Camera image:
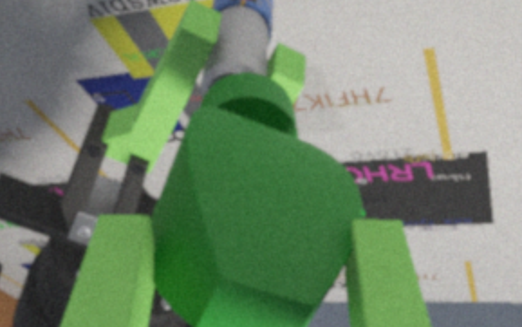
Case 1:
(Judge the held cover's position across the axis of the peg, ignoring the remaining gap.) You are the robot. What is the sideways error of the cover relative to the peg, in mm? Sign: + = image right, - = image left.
+5 mm

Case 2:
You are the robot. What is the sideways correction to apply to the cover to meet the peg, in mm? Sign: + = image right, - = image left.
-5 mm

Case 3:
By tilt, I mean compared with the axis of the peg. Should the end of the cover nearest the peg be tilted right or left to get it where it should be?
right

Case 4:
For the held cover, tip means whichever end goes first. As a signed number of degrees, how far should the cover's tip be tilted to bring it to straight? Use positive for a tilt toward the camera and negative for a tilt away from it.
+6°

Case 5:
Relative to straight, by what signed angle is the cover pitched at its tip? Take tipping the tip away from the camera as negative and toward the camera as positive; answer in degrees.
-6°

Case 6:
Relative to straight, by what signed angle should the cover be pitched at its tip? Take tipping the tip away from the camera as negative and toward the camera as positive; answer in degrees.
+6°
